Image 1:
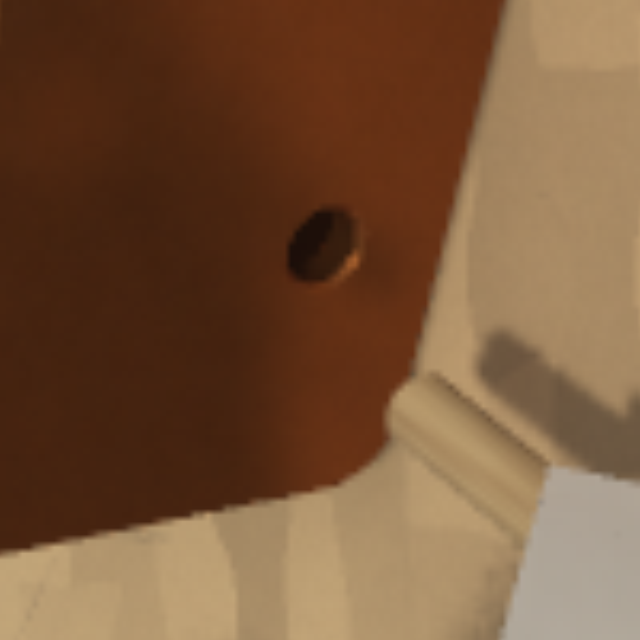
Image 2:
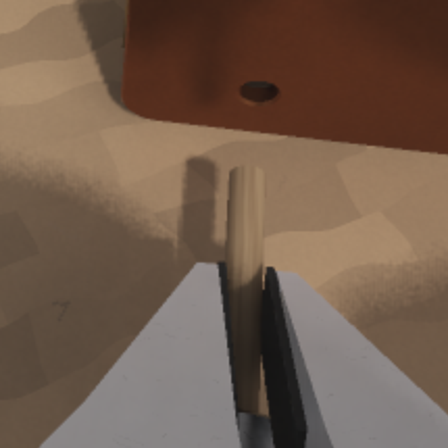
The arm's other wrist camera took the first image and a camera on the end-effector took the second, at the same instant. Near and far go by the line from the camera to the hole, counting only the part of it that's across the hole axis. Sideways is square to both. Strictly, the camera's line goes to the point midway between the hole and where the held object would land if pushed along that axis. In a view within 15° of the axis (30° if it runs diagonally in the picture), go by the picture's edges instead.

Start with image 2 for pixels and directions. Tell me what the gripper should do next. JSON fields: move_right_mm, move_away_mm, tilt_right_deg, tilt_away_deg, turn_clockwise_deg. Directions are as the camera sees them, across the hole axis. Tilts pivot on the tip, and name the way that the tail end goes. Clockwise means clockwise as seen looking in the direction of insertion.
{"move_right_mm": 1.2, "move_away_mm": 5.5, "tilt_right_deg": 0, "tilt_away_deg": 1, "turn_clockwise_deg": 0}
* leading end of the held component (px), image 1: (417, 407)
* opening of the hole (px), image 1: (326, 249)
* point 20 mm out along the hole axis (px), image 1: (500, 384)
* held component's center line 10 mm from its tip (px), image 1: (510, 485)
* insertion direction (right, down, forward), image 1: [-0.65, -0.53, 0.54]
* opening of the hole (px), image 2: (258, 93)
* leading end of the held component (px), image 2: (247, 174)
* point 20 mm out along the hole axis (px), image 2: (254, 204)
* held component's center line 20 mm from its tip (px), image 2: (242, 303)
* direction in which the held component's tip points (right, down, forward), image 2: [0.14, -0.83, 0.54]
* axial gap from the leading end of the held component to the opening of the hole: 18.2 mm
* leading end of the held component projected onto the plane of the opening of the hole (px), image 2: (251, 73)
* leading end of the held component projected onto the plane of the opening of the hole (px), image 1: (261, 280)
